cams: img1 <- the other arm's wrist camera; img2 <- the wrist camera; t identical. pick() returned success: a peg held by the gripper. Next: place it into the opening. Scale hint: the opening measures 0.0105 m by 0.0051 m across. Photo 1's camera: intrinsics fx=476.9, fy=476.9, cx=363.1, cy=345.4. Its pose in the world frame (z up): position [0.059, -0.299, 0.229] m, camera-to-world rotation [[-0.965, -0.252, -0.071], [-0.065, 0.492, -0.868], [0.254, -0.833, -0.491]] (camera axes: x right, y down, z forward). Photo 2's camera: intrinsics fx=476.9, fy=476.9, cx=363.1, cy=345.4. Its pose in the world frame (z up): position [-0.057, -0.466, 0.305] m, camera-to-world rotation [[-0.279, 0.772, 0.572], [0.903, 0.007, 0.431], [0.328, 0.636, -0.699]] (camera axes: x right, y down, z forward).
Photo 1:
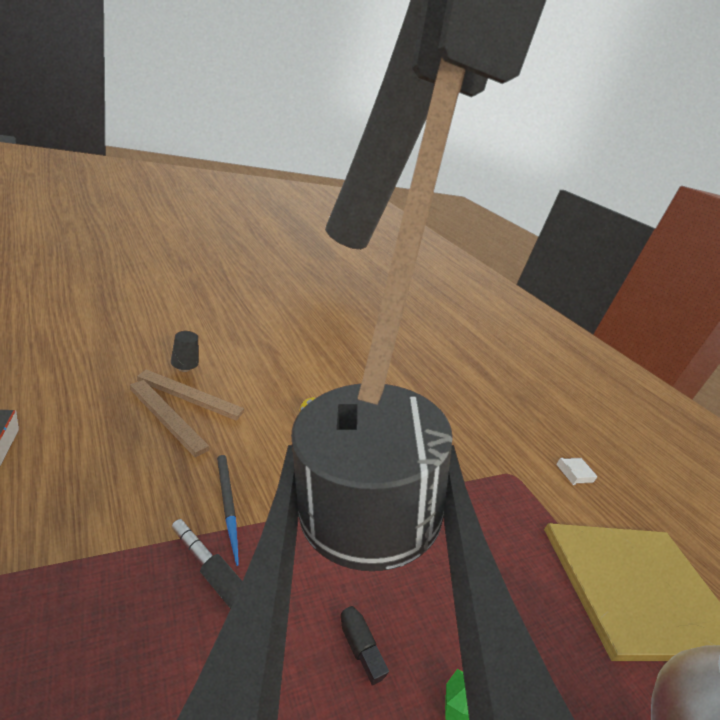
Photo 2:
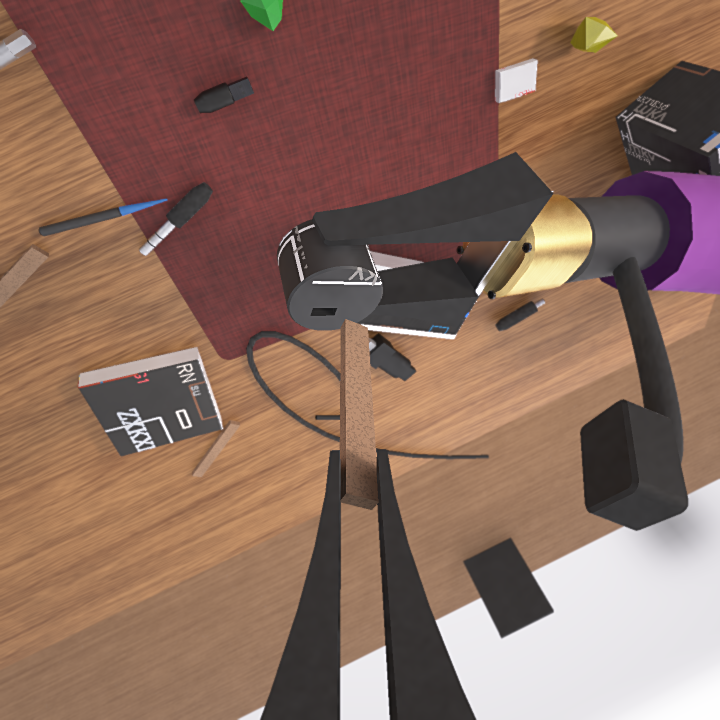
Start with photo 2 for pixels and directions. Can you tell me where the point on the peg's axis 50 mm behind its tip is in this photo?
(357, 422)
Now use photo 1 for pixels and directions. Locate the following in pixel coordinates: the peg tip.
(370, 395)
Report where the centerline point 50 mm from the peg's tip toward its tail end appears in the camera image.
(427, 168)
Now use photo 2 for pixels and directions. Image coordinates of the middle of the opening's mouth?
(323, 311)
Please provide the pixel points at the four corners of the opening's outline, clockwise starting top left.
(312, 307), (337, 307), (334, 315), (310, 315)
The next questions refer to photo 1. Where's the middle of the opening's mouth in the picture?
(347, 416)
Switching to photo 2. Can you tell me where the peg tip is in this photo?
(354, 327)
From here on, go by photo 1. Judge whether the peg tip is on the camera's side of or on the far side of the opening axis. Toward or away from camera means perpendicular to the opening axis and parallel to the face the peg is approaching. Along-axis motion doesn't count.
Camera's side
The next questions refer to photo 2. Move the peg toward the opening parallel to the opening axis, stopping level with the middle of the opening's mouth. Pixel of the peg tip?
(347, 302)
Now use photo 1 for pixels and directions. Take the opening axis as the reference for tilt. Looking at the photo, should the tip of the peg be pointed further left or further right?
It should be pointed further right.
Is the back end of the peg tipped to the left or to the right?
right
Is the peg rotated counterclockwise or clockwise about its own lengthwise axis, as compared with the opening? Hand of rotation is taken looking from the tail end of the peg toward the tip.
Clockwise
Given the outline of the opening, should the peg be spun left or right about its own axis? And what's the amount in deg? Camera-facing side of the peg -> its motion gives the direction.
Right, 11°
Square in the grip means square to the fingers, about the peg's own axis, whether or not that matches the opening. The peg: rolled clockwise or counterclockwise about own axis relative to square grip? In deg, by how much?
Clockwise, 26°
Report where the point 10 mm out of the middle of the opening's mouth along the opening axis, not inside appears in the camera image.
(346, 383)
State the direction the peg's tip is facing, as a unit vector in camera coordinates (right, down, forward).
[-0.23, 0.95, 0.21]
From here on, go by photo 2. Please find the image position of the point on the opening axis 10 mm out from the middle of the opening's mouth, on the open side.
(328, 331)
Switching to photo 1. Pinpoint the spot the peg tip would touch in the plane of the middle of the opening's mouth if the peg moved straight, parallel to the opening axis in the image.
(370, 438)
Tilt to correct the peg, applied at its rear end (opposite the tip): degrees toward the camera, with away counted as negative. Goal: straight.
17°
